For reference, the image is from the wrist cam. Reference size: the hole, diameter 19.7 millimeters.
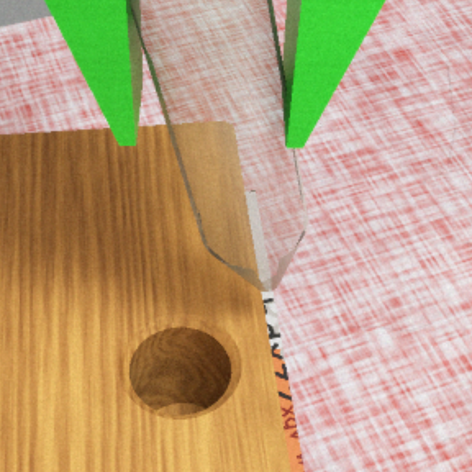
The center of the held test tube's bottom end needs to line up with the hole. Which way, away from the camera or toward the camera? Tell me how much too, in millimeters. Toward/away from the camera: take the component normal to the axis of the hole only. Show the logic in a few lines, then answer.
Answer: Leading end at (267, 281), hole at (180, 364)
Gap along the axis ≈ 11.3 mm
Pushed straight in, it lands at (264, 316)
Its miss has a component of 51.7 px away from the camera
Scale that way ≈ 4.32 px/mm
Offset = 51.7 / 4.32 = 12.0 mm
Final answer: toward, 12.0 mm
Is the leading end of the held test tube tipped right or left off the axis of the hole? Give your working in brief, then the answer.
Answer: Leading end at (267, 281)
50 mm back along its center line: (219, 80)
If it were straight, that would be at (287, 77)
The difference has a component of 67.3 px left
At about 6.8 px/mm, that's 67.3 / 6.8 = 9.9 mm
Its back end leans asin(9.9 / 50) = 11° that way, so its leading end points right
Final answer: right
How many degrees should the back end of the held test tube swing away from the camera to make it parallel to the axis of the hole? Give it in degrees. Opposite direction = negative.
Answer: 0
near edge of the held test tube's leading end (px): (267, 292)
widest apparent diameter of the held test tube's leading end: 25 px
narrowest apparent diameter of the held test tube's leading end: 20 px
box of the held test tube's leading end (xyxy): [254, 271, 279, 292]
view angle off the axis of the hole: 32°
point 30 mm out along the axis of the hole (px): (177, 268)
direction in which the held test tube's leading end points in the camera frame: [0.19, 0.61, 0.77]
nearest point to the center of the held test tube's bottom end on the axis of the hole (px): (179, 331)
